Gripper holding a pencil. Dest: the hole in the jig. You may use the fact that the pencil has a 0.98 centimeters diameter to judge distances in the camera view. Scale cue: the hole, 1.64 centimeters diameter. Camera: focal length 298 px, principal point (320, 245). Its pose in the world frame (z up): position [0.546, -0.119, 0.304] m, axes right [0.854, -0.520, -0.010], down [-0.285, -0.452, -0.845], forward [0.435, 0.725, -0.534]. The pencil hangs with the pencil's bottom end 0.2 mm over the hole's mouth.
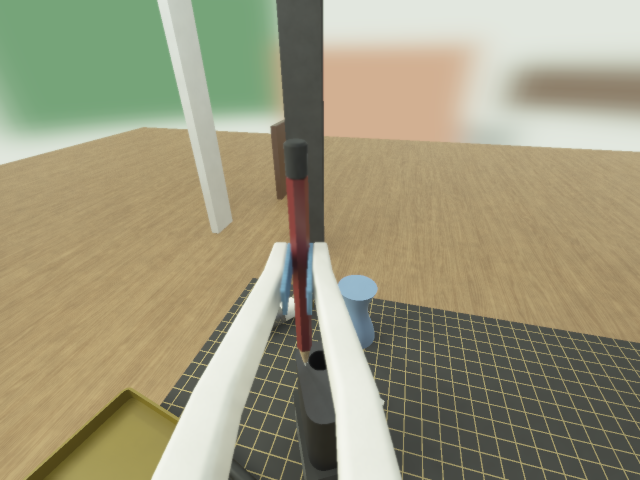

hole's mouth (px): (320, 360)
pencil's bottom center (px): (305, 365)
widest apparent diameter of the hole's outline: 24 px
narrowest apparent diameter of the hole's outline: 20 px
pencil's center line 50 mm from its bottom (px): (303, 314)
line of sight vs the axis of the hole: 36.6°
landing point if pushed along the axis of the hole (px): (305, 365)
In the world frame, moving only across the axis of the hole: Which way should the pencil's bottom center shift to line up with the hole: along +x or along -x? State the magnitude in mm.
+x, 10.8 mm
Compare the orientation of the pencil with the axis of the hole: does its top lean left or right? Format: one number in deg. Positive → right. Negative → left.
0.5
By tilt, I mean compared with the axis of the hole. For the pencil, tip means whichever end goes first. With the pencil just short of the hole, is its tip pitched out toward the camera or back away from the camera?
Back away from the camera
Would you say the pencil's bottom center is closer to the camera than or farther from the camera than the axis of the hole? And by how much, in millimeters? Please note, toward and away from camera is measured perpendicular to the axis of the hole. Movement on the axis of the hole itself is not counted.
closer, 3.7 mm
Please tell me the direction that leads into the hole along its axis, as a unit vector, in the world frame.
[0.00, 0.00, -1.00]
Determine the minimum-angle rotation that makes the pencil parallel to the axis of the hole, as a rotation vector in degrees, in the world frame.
[-2, 0, 0]
